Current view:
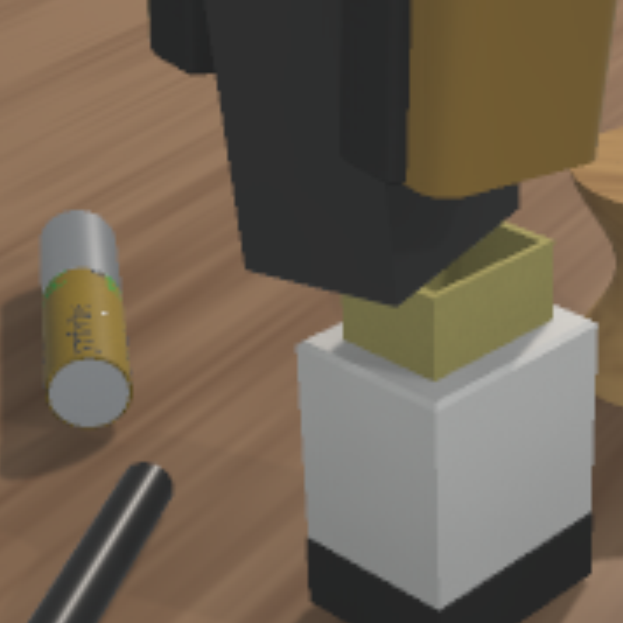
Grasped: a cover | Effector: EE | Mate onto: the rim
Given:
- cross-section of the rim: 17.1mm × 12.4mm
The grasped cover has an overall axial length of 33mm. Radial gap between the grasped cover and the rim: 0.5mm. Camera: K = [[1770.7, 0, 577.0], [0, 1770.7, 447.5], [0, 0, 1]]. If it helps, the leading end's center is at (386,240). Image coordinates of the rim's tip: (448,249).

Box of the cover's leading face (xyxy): [245, 180, 520, 310]
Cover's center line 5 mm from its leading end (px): (381,188)
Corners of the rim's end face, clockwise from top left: (339,258), (462,204), (553,240), (433,298)
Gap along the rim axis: 7.7 mm
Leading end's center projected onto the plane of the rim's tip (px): (389,318)
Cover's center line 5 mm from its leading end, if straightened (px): (385,188)

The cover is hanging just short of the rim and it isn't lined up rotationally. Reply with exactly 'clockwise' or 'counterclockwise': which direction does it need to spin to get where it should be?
clockwise

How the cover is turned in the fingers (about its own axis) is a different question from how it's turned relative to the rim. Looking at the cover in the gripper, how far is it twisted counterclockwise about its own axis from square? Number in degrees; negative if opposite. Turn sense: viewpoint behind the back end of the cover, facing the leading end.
20

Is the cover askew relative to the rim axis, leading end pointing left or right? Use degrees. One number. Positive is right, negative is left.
4

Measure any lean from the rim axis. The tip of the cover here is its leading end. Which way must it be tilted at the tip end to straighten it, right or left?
left

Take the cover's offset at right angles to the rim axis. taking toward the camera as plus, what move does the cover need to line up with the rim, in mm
-14.2 mm

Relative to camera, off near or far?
Near

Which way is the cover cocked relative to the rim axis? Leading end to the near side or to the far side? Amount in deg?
1° to the far side

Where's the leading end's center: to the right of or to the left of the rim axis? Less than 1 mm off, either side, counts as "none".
Left
